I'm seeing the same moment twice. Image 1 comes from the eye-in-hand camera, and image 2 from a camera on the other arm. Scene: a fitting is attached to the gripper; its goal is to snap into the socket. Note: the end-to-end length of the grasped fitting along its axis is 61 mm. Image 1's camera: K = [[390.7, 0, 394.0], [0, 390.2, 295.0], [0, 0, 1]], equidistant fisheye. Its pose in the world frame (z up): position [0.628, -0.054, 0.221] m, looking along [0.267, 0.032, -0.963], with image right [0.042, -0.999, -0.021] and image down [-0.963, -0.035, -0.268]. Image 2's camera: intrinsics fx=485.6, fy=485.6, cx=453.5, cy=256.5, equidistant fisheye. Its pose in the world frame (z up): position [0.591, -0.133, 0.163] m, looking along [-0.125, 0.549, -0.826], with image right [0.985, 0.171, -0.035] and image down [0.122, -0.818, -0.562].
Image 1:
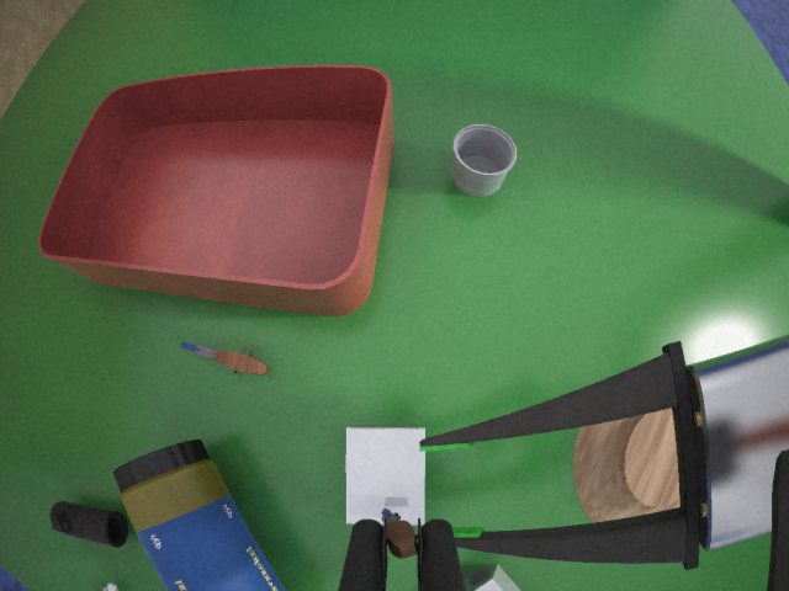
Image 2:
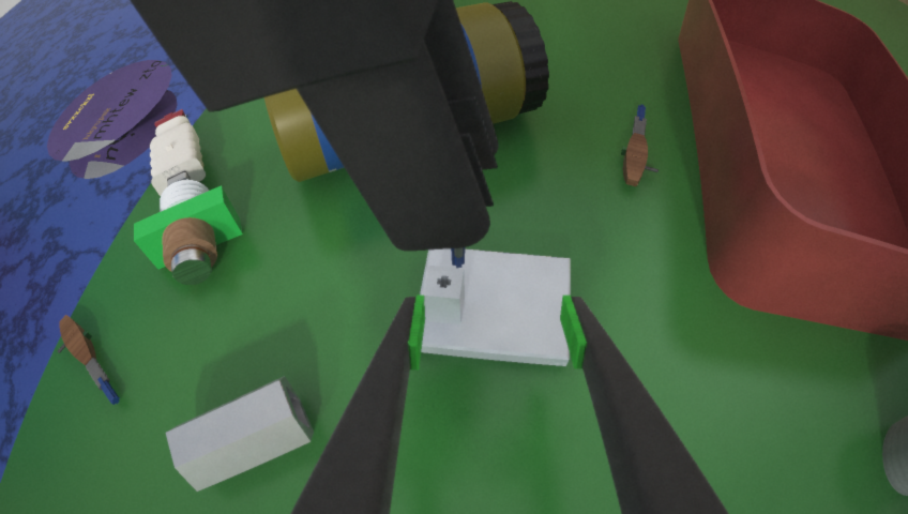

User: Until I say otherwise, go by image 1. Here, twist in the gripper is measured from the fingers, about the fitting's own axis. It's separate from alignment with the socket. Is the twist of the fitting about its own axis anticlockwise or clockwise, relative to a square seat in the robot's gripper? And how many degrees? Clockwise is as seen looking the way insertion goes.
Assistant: 15 degrees anticlockwise
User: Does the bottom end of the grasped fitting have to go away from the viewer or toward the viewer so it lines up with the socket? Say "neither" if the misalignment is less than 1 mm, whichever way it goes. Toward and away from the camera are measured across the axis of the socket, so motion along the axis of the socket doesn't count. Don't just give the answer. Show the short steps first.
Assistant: Image 1: leading end at (385, 512), socket at (396, 517)
Image 2: leading end at (458, 262), socket at (444, 281)
Let g be the gap along the axis, d the offset away from image 1's camera, and s the offset to the right in image 1
s ≈ -5.3 mm
In image 1 it looks -2.4 mm out along the axis: 0.29 g + 0.96 d + 0.04 s = -2.4
In image 2 it looks 5.8 mm out along the axis: 0.52 g + 0.27 d - 0.81 s = 5.8
Solving: g = 4.8 mm, d = -3.7 mm
Answer: Away
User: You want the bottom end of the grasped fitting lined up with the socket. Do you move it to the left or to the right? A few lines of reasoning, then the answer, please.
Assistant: Leading end at (385, 512), socket at (396, 517)
Gap along the axis ≈ 4.7 mm
Pushed straight in, it lands at (386, 509)
Its miss has a component of 10.8 px to the left
Scale that way ≈ 2.03 px/mm
Offset = 10.8 / 2.03 = 5.3 mm
Answer: Right
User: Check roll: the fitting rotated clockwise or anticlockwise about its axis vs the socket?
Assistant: Anticlockwise
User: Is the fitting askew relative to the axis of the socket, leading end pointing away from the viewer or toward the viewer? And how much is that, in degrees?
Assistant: 3 degrees away
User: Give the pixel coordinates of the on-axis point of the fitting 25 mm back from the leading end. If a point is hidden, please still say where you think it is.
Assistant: (393, 525)
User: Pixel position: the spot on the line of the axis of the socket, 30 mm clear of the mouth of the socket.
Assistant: (394, 536)
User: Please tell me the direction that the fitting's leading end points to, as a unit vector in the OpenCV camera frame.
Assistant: [-0.15, 0.30, 0.94]
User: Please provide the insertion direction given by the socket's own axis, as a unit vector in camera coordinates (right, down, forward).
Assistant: [0.02, 0.27, 0.96]
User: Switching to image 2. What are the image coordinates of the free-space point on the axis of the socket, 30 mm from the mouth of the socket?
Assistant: (438, 225)
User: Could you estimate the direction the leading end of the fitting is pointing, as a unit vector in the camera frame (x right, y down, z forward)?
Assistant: [0.02, 0.41, 0.91]
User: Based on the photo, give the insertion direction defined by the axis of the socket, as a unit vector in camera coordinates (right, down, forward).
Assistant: [0.04, 0.56, 0.83]
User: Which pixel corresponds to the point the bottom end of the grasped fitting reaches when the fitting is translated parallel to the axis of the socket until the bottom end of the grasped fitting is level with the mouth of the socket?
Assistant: (458, 270)
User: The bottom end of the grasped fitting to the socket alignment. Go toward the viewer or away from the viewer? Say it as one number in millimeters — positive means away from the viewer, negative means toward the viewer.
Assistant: -4.0
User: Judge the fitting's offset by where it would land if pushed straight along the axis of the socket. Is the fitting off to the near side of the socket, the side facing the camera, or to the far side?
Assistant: far
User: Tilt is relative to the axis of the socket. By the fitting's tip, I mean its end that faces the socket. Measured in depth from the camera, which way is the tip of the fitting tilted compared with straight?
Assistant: Away from the camera
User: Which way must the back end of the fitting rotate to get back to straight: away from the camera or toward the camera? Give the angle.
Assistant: Away from the camera, 10°
